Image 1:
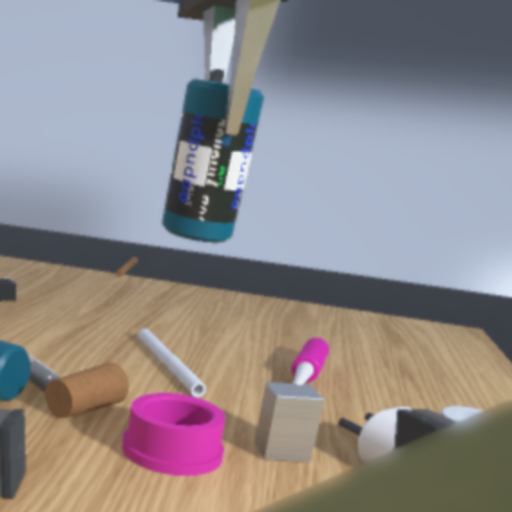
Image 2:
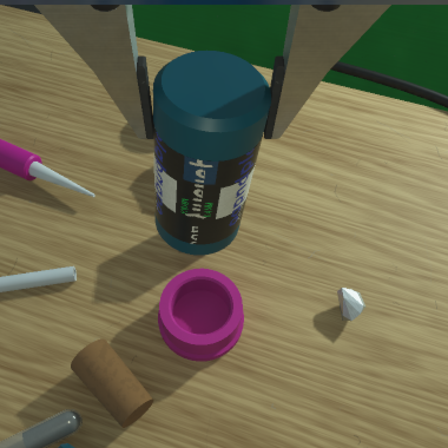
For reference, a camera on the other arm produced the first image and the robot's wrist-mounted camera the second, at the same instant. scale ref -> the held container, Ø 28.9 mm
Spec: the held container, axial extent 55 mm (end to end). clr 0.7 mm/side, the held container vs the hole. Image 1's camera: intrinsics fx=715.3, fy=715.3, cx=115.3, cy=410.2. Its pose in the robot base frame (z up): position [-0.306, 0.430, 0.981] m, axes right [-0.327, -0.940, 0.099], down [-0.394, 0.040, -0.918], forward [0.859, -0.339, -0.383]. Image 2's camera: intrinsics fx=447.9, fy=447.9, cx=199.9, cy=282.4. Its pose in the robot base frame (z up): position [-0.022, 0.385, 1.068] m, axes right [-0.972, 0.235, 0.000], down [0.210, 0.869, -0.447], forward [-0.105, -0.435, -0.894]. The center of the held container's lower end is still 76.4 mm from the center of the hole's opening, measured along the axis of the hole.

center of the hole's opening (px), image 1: [177, 410]
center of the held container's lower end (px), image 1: [195, 234]
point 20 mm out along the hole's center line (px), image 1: [184, 367]
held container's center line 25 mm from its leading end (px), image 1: [209, 169]
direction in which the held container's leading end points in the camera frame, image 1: [-0.15, 0.88, 0.45]
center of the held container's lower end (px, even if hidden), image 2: [197, 223]
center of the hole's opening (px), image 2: [201, 305]
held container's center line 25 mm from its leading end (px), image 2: [203, 172]
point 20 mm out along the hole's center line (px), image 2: [201, 287]
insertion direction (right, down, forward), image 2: [0.00, 0.45, 0.89]
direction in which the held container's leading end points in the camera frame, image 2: [-0.08, 0.49, 0.87]
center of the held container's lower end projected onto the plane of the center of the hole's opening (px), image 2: [198, 310]
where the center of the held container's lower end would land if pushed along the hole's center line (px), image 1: [171, 408]

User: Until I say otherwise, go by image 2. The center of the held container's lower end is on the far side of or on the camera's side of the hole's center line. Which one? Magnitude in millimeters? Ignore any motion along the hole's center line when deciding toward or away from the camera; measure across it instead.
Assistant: 2.7 mm to the camera's side

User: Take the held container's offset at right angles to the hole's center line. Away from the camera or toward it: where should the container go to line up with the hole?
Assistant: Away from it

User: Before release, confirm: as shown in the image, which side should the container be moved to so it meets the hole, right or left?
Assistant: Right

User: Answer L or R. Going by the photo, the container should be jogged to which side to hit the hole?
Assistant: R

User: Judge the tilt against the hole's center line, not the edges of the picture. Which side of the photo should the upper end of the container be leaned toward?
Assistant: The left.

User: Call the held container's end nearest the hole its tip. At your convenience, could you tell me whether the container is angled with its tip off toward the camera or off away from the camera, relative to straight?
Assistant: Toward

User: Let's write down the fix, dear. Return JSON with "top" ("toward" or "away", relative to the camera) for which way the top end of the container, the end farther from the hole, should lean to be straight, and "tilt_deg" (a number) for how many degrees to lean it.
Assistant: {"top": "toward", "tilt_deg": 3}
